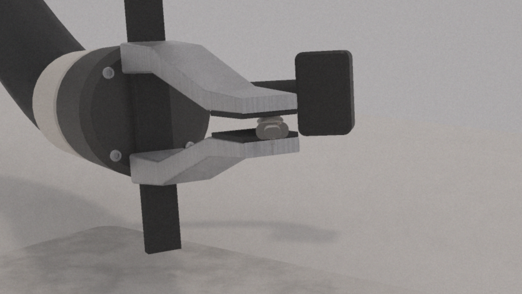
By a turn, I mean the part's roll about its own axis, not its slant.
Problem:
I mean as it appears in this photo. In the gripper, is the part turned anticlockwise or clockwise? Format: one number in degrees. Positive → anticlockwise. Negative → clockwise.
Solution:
0
